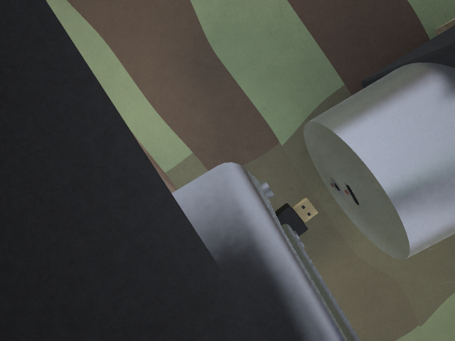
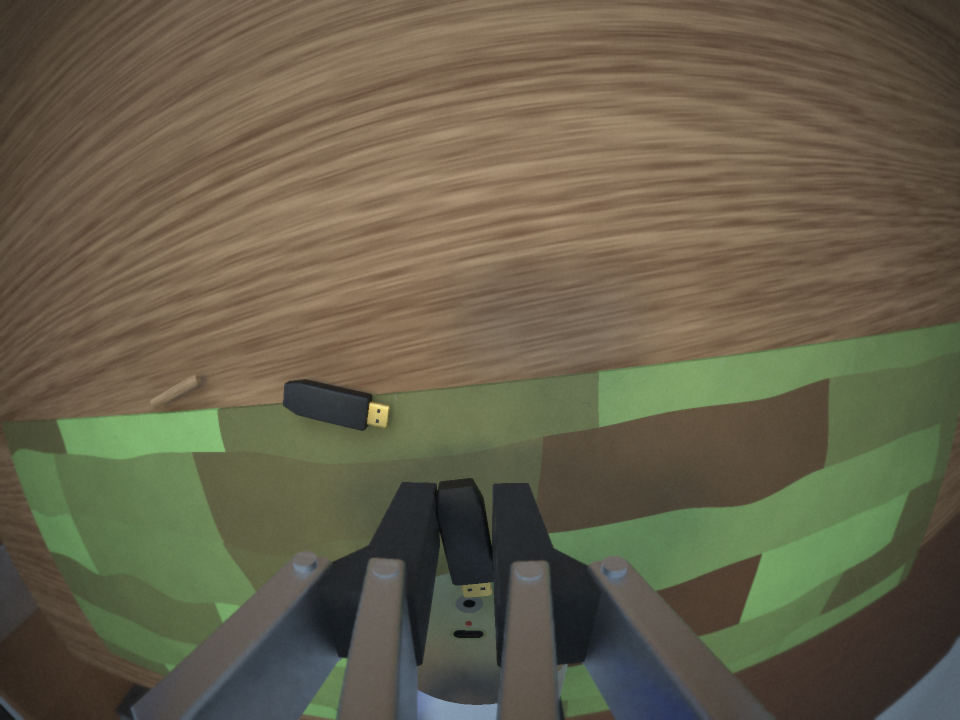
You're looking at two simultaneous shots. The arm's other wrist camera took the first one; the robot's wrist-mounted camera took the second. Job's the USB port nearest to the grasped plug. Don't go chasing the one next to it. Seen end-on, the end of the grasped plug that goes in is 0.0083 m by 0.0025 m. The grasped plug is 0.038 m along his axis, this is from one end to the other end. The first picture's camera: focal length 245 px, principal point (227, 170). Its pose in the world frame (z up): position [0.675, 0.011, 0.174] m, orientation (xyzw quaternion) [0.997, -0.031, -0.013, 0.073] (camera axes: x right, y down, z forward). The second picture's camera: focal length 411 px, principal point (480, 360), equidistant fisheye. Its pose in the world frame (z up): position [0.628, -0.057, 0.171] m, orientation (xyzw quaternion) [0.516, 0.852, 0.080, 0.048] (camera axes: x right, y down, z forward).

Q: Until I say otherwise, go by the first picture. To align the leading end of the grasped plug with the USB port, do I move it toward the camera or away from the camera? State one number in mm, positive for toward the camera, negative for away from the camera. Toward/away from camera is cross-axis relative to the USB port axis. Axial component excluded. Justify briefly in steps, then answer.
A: The first picture: tip at (312, 204), USB port at (352, 194)
The second picture: tip at (478, 594), USB port at (468, 634)
Let g be the gap along the axis, d the offset away from the first picture's camera, and s the offset downward in the first picture
s ≈ -4.1 mm
In the first picture it looks 14.2 mm out along the axis: 0.97 g + 0.26 d + 0.01 s = 14.2
In the second picture it looks 11.9 mm out along the axis: 0.66 g + 0.7 d - 0.28 s = 11.9
Solving: g = 14.1 mm, d = 2.0 mm
Answer: 2.0
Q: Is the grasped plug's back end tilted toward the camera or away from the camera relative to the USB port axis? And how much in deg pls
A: Away, 3°
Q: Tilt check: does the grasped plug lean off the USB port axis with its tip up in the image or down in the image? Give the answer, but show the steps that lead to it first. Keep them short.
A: Tip at (312, 204)
10 mm back along its center line: (291, 220)
If it were straight, that would be at (289, 217)
The difference has a component of 3.6 px down in the image
At about 2.65 px/mm, that's 3.6 / 2.65 = 1.4 mm
Its back end leans asin(1.4 / 10) = 8° that way, so its tip points up in the image
Answer: Up
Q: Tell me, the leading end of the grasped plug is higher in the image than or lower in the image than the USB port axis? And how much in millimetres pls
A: Higher, 4.1 mm
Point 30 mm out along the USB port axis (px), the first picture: (281, 234)
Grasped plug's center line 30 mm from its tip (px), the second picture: (460, 510)
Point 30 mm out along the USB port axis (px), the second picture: (466, 560)
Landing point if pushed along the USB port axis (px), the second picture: (478, 626)
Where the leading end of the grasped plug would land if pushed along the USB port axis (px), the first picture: (344, 186)
